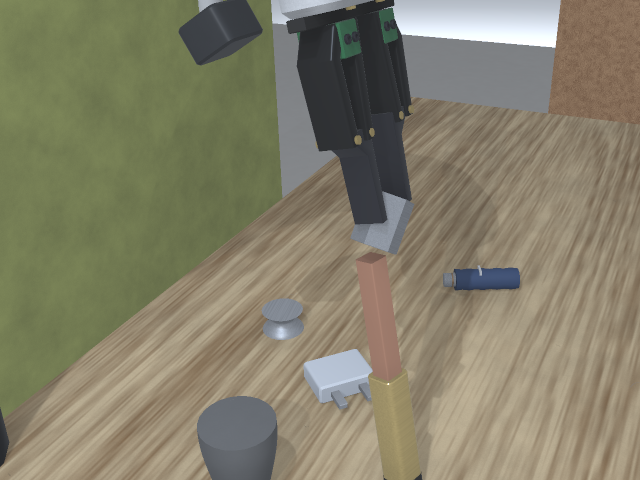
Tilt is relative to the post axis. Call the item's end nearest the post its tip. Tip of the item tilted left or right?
Left
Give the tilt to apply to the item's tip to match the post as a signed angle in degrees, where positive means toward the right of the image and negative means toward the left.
+28°
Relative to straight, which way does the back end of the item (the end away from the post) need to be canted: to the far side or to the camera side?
Camera side
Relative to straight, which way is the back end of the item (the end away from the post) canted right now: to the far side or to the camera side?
Far side
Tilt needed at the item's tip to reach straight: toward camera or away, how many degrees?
Away, 21°
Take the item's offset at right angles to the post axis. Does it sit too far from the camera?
No.
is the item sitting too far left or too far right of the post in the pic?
too far right
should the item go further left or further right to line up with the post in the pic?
further left
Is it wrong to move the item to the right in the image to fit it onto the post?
Yes
